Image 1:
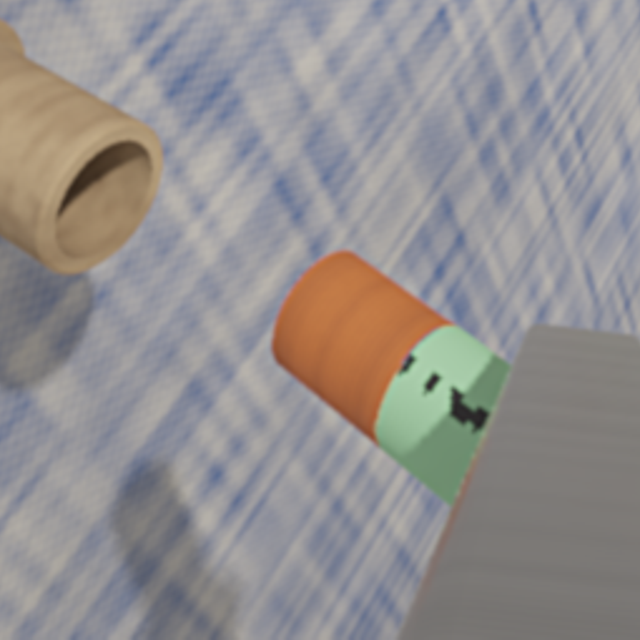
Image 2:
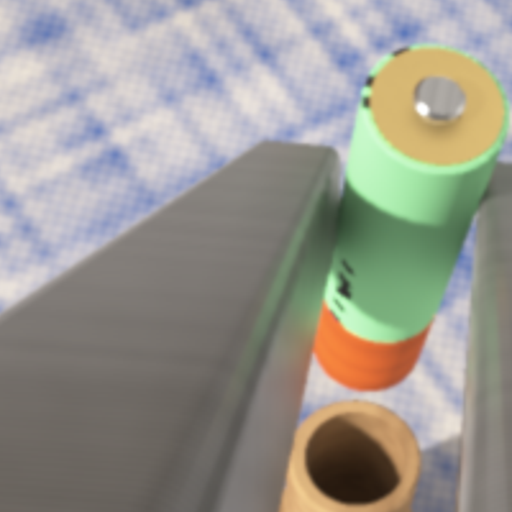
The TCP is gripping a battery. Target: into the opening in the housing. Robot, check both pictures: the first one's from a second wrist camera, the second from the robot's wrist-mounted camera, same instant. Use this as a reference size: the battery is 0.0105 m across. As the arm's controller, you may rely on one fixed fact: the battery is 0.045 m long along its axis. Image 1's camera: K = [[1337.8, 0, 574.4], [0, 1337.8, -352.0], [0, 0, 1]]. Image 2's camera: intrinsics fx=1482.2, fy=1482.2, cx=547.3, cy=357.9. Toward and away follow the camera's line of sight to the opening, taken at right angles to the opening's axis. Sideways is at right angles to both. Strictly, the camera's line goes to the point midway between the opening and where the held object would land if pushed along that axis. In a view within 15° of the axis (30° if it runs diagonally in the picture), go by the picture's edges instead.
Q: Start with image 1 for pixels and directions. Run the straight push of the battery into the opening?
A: No. Swing the battery's tail end 5° toward the top of the picture and 2° further from the camera, pivoting on its tip. Move the battery 1 mm toward the bottom of the picture. Then push it straight in.
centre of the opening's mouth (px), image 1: (105, 198)
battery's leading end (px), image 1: (315, 306)
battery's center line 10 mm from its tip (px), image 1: (397, 369)
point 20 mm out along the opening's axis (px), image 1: (256, 291)
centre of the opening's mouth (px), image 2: (355, 458)
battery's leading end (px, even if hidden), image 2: (366, 342)
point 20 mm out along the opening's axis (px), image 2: (370, 380)
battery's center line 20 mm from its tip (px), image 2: (393, 253)
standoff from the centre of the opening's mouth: 26 mm
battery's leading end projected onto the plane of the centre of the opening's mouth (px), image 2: (348, 448)
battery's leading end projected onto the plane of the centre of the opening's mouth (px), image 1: (116, 186)
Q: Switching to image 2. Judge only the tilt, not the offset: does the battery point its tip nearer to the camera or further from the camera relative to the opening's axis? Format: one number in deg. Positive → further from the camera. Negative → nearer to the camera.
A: 5
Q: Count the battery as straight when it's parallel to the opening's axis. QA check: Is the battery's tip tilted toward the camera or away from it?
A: The tip is tilted 5° away from the camera.
